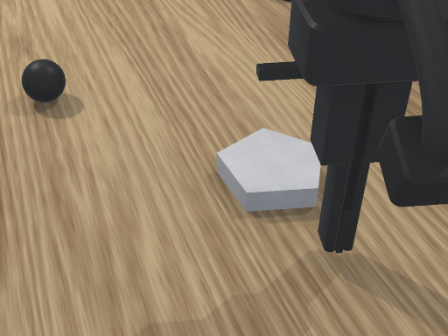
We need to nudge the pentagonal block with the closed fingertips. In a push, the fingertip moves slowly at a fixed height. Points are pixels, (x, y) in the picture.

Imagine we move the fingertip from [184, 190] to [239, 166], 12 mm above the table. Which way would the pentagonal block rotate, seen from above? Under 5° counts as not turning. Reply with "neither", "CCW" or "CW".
CW
